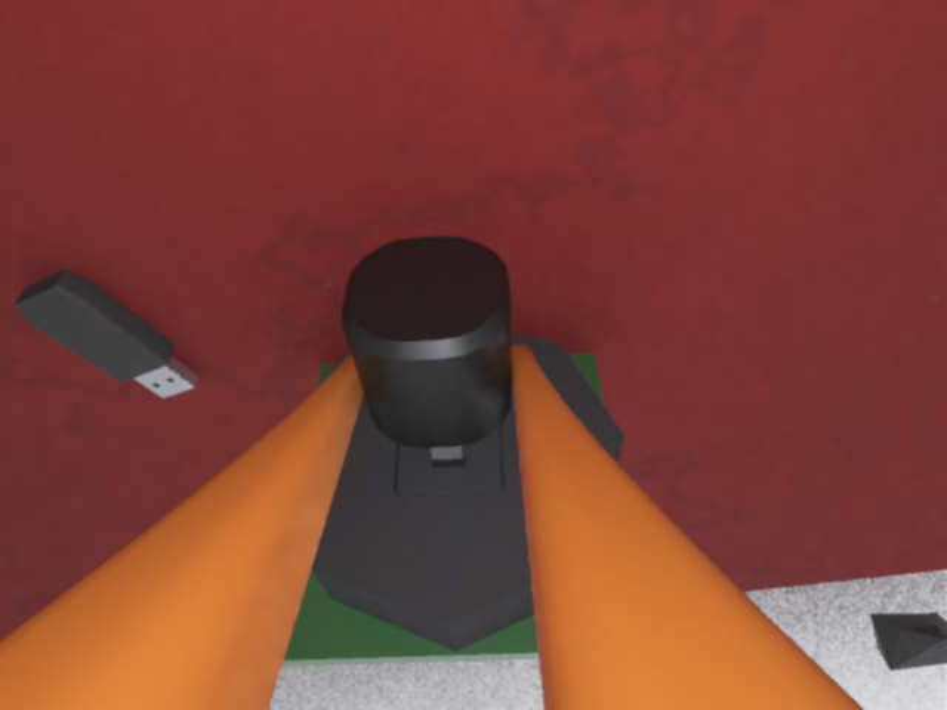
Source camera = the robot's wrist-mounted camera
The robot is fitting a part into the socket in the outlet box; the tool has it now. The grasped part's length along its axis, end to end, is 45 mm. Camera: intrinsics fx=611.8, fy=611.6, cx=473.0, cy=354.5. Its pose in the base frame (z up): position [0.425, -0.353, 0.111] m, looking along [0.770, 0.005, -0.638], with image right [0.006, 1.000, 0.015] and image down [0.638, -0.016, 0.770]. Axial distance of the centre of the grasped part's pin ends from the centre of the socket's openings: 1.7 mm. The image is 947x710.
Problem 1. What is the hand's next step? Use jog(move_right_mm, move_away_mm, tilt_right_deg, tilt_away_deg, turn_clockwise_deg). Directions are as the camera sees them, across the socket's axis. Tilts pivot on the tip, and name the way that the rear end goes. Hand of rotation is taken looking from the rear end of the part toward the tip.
jog(0.1, -0.1, 0, 0, 0)
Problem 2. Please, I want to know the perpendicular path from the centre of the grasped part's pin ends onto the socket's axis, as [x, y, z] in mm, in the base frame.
[0.0, 0.1, 0.1]
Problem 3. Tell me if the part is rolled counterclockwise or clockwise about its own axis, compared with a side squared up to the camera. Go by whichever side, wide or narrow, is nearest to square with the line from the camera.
clockwise
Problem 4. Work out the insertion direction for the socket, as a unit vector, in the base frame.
[1.00, 0.05, 0.00]
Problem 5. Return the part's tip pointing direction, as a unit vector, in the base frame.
[1.00, 0.05, 0.01]
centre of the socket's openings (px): x=449, y=436
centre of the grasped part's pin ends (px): x=448, y=431
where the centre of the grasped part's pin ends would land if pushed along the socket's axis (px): x=448, y=436
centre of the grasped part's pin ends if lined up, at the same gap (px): x=448, y=432
